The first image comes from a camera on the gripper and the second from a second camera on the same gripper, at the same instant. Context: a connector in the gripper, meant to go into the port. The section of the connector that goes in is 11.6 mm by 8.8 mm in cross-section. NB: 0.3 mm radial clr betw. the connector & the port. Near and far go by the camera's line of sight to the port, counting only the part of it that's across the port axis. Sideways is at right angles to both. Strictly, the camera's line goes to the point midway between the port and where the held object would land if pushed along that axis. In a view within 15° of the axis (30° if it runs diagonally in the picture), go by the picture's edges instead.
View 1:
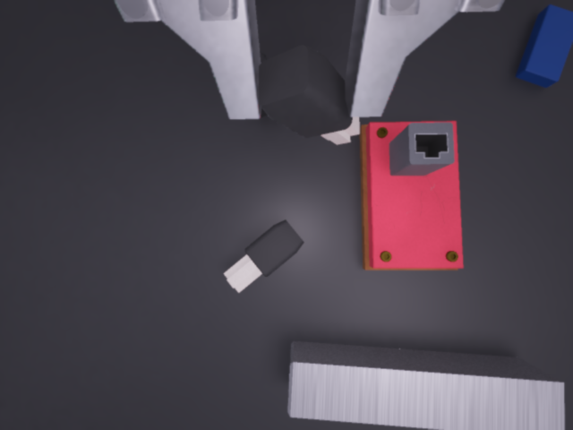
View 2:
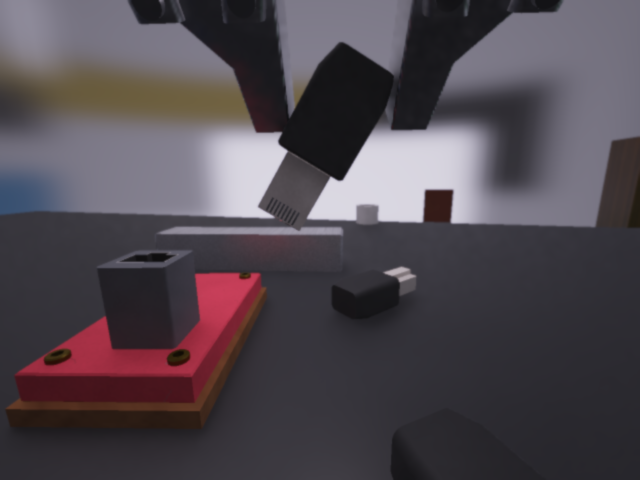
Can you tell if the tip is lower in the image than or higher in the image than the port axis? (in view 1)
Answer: higher
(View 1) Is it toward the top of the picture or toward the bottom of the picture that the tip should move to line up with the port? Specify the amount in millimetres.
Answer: down, 2.1 mm
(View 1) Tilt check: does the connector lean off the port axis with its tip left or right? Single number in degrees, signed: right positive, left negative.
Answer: +31
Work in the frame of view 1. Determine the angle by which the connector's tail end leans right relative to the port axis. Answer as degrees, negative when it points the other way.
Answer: -31
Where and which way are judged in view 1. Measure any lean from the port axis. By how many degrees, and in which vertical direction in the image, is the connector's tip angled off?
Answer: 2° up
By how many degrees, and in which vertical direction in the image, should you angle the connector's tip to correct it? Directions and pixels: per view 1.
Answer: 2° down
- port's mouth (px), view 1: [431, 143]
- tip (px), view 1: [343, 128]
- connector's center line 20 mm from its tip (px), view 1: [318, 107]
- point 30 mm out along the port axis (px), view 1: [486, 107]
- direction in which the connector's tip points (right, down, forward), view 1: [0.54, 0.03, 0.84]
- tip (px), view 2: [280, 217]
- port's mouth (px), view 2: [149, 258]
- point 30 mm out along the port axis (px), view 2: [132, 140]
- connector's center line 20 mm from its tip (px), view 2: [320, 145]
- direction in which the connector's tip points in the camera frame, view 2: [-0.51, 0.84, 0.18]
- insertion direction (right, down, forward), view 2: [0.01, 0.98, 0.22]
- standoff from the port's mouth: 10.9 mm
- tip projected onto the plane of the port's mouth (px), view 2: [282, 259]
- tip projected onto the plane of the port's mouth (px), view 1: [338, 138]
